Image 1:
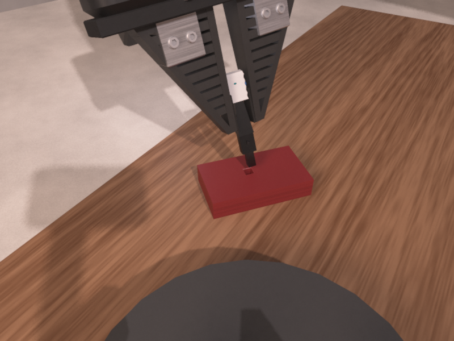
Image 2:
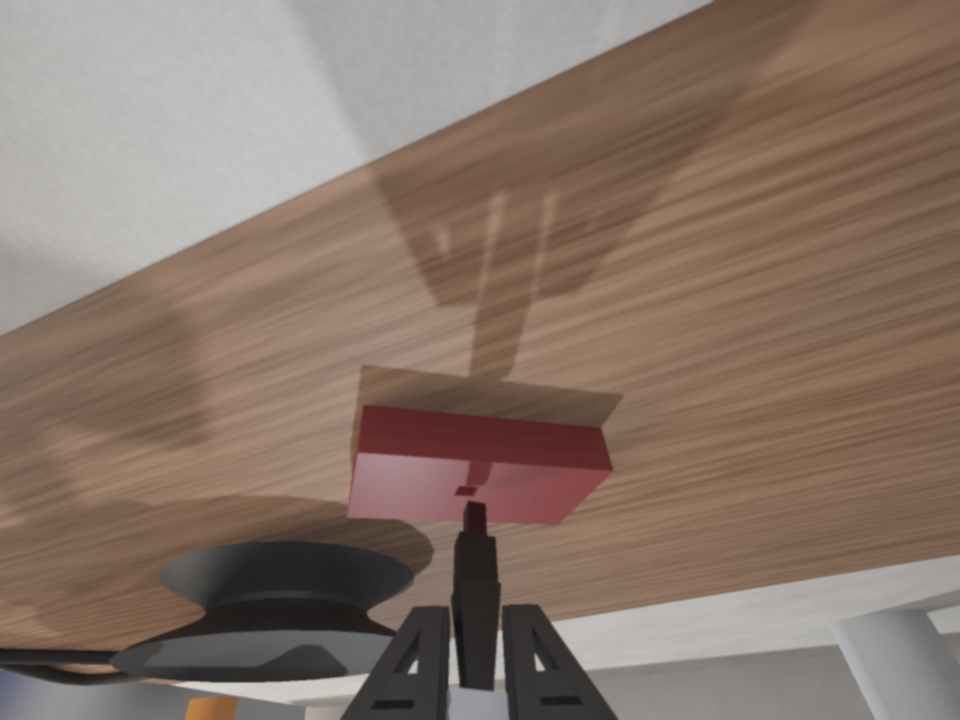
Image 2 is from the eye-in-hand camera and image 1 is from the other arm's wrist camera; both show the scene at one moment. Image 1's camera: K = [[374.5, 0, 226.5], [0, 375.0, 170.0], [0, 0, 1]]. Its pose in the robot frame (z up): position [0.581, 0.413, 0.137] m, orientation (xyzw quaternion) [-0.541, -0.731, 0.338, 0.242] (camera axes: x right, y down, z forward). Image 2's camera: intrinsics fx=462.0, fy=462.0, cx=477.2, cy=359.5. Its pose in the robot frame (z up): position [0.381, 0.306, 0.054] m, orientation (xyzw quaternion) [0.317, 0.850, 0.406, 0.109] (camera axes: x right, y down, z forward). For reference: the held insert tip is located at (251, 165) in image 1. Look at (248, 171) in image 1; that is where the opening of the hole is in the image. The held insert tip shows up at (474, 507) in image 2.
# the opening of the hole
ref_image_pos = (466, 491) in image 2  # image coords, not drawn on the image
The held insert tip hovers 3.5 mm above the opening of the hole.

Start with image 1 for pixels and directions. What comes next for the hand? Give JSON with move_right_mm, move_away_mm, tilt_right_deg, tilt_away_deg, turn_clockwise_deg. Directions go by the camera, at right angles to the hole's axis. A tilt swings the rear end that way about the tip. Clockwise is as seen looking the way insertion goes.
{"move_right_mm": -1.3, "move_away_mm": -0.6, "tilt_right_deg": 13, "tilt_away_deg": -12, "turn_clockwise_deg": -1}

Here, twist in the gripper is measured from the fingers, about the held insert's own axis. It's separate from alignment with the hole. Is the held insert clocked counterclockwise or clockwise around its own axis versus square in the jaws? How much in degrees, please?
16° clockwise

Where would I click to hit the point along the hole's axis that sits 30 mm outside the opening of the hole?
(250, 121)

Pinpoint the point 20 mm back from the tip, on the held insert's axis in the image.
(243, 129)

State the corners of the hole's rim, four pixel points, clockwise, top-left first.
(243, 169), (251, 167), (254, 172), (246, 174)

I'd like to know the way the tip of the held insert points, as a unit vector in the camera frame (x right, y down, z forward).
[0.22, 0.86, 0.46]

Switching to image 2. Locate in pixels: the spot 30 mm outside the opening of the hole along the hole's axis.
(476, 654)

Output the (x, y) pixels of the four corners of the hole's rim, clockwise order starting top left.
(459, 486), (479, 487), (473, 496), (454, 495)

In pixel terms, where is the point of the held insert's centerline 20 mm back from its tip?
(475, 600)

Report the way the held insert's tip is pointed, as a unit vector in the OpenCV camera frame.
[-0.02, -0.54, 0.84]

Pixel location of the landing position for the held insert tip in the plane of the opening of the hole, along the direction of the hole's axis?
(473, 491)

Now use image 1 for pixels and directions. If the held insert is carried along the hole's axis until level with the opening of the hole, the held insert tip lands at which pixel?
(251, 170)

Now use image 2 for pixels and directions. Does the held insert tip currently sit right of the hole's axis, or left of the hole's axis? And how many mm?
1.4 mm right

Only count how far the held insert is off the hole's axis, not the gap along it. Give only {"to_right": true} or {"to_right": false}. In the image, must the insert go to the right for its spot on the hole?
{"to_right": false}
